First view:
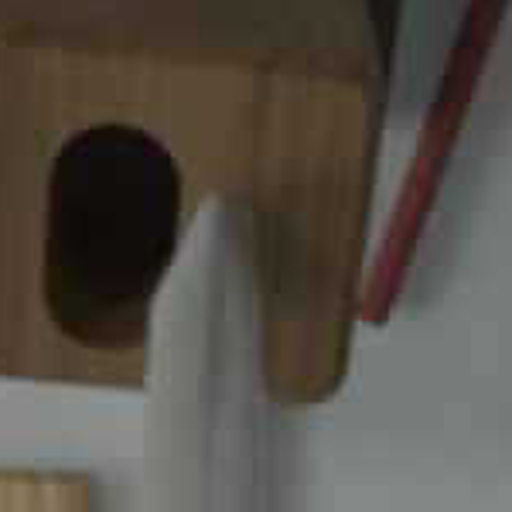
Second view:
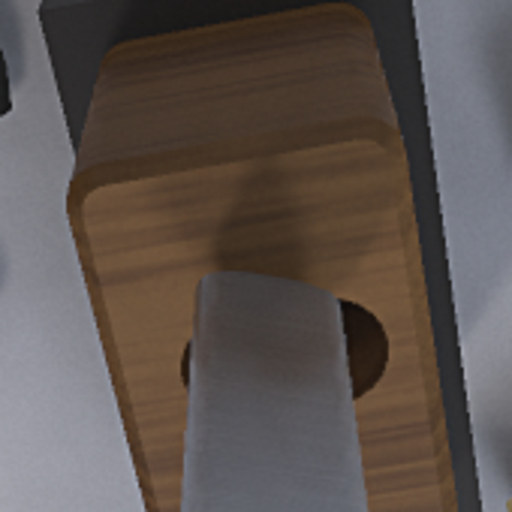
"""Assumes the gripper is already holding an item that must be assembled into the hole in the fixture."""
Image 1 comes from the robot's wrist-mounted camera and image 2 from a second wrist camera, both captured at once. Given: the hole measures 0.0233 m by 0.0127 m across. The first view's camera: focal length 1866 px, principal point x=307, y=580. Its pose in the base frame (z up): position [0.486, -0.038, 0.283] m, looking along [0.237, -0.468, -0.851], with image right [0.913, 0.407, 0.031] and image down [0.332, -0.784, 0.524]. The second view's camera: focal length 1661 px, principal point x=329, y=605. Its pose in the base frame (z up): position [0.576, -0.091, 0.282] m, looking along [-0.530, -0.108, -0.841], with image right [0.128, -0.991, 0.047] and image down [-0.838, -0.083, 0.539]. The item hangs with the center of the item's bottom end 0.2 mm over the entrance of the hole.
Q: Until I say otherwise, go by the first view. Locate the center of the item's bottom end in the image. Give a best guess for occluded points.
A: x=201, y=248

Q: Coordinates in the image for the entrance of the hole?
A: x=111, y=241

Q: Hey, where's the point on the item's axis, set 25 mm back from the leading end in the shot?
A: x=201, y=357

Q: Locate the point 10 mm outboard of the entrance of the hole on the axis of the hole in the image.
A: x=105, y=281

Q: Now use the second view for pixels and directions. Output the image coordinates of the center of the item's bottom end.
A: x=267, y=288

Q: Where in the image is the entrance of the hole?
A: x=284, y=360

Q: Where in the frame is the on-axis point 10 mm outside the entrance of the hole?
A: x=287, y=400

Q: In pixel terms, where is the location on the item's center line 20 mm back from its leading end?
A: x=270, y=363

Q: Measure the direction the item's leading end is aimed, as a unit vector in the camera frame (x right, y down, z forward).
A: [-0.05, -0.53, 0.85]

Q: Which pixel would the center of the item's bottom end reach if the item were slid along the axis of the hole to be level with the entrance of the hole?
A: x=267, y=288

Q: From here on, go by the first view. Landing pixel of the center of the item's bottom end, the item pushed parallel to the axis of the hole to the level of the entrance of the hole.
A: x=201, y=247

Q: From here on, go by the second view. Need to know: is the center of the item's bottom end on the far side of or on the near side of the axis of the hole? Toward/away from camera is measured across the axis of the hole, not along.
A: near side

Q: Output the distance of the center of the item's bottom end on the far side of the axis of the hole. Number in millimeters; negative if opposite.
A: -8.6

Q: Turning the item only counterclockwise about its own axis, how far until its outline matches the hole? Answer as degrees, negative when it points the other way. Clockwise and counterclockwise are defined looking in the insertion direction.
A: 21

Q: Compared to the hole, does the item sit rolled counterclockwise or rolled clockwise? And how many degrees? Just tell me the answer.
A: 21° clockwise

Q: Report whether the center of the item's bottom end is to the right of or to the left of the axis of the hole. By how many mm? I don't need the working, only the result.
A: 1.5 mm left

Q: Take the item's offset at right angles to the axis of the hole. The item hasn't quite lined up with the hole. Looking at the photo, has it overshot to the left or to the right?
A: It has overshot to the left.

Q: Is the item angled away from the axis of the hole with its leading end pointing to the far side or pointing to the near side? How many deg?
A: 1° to the far side

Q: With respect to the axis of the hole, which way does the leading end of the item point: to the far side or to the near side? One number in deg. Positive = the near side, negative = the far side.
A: -1
